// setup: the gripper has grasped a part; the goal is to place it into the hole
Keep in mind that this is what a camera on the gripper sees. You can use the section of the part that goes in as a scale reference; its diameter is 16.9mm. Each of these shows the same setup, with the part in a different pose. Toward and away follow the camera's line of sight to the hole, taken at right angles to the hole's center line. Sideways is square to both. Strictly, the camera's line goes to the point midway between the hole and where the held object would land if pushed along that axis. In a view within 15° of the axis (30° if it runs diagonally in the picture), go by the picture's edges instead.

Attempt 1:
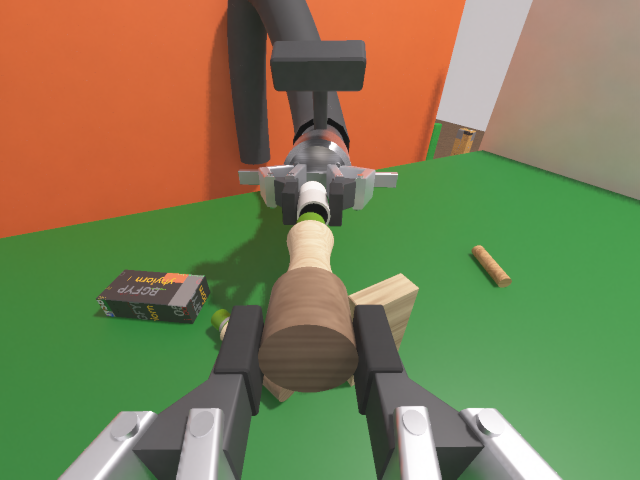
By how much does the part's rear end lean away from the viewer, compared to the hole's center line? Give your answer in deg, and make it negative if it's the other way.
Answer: -2
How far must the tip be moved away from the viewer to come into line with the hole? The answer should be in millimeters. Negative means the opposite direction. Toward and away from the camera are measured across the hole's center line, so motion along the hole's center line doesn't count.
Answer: -0.3
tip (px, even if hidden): (310, 225)
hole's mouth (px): (313, 216)
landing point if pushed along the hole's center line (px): (310, 217)

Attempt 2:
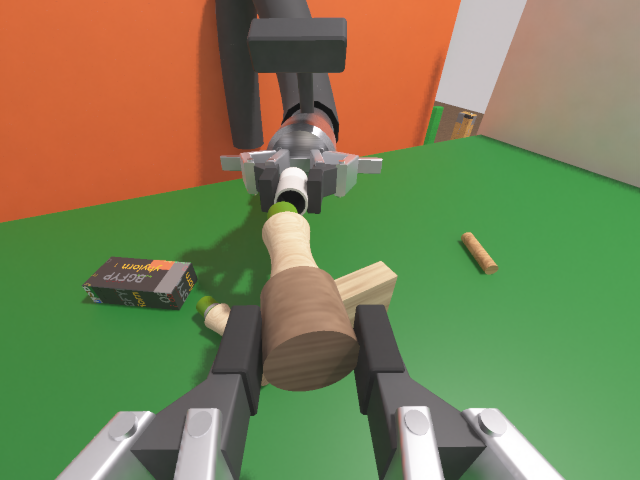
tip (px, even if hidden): (282, 214)
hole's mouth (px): (290, 204)
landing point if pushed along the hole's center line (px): (284, 203)

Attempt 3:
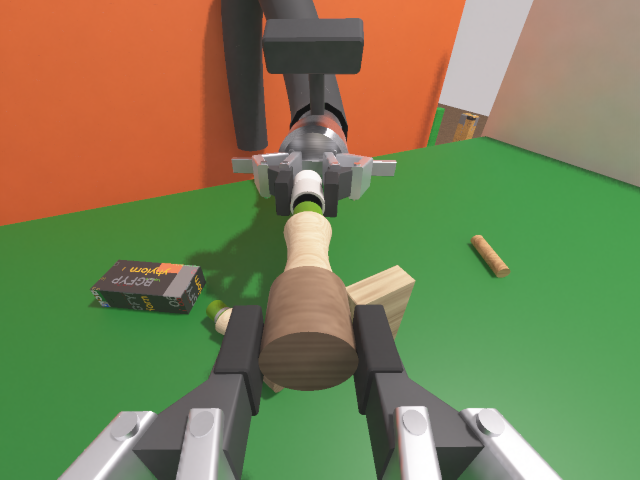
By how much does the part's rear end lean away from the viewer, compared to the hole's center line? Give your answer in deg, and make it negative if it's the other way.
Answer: 0
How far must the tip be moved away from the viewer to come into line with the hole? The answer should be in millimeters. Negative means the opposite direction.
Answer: 0.0
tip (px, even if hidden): (307, 214)
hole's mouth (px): (307, 207)
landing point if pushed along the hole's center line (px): (307, 207)

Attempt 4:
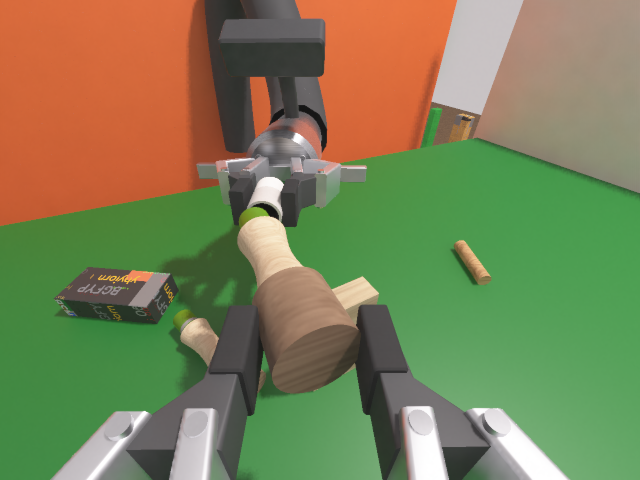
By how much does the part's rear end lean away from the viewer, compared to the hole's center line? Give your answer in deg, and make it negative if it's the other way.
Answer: -8
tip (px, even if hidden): (254, 220)
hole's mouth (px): (263, 217)
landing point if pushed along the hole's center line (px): (255, 217)

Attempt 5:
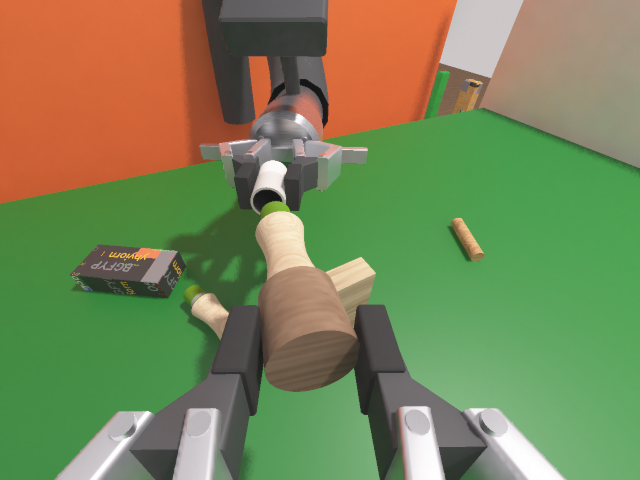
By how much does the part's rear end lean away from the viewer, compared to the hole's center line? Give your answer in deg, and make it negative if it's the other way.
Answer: -8
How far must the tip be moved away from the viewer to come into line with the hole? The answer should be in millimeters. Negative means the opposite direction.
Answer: 1.5
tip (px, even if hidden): (275, 214)
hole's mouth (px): (267, 202)
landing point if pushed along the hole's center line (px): (277, 202)

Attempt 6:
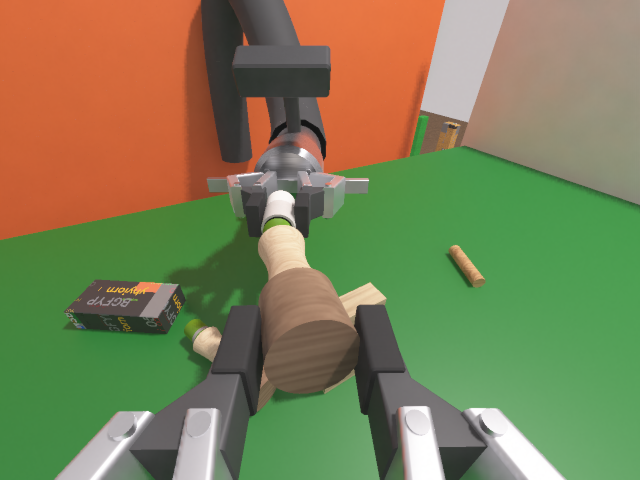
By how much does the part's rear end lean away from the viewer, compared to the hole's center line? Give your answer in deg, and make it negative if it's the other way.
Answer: -7
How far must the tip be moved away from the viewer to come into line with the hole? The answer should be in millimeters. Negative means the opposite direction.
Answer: 2.4
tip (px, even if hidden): (277, 231)
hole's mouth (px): (278, 229)
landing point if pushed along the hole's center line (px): (277, 226)

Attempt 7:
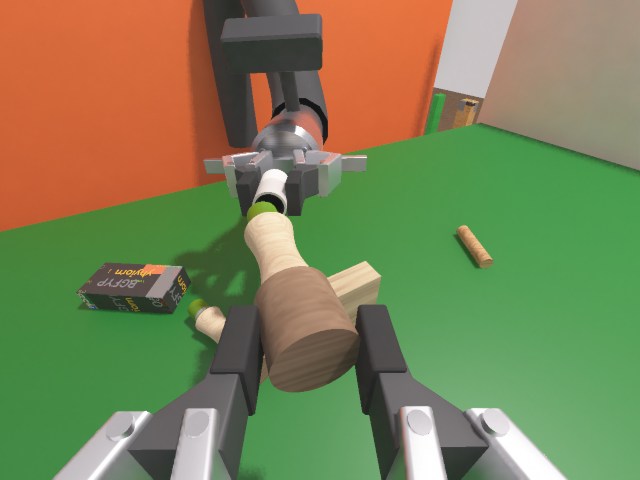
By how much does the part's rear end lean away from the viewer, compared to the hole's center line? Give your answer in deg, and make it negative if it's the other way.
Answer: -6
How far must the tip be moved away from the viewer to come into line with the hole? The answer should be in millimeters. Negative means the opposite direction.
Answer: 2.1
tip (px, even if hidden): (262, 215)
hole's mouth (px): (269, 207)
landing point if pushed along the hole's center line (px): (265, 203)

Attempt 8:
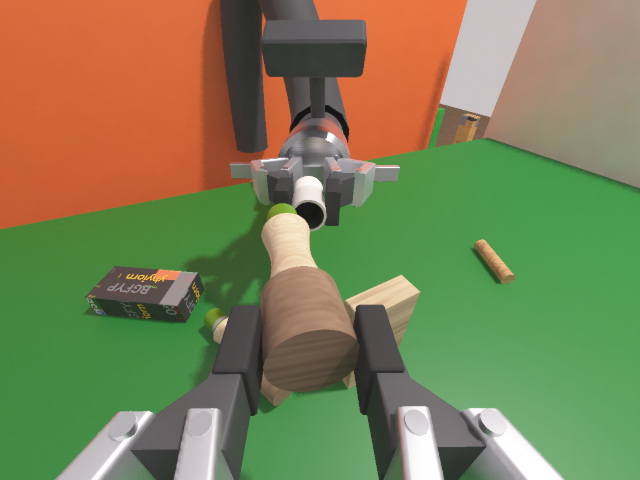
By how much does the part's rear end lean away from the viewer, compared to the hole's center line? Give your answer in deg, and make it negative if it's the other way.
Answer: -1
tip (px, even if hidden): (282, 216)
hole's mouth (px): (308, 216)
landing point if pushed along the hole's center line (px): (282, 215)
